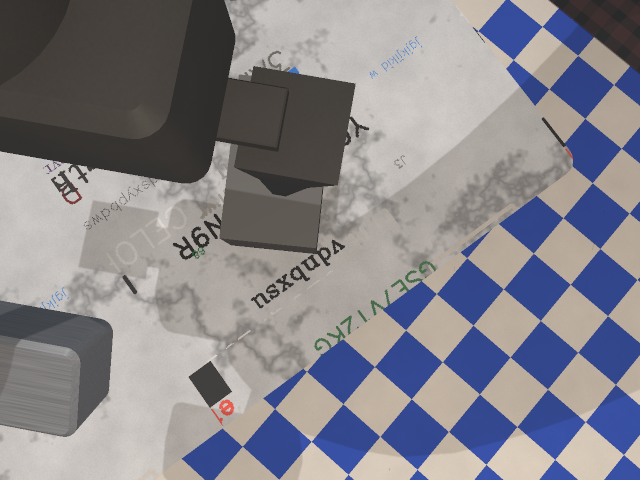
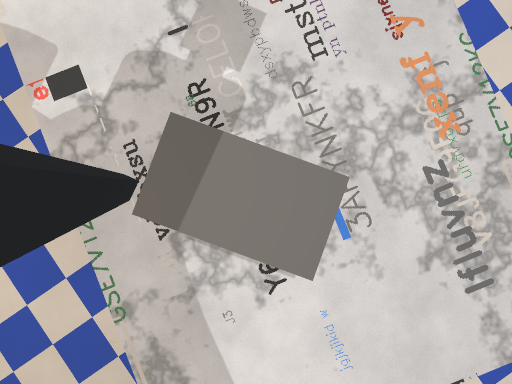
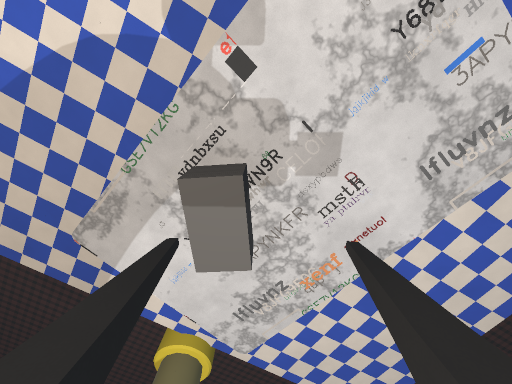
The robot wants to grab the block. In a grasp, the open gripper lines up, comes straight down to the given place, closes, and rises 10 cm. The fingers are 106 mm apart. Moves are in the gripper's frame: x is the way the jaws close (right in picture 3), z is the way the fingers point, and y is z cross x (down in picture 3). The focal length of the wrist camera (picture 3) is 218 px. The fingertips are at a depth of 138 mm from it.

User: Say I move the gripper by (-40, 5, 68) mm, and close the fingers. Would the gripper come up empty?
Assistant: Yes.
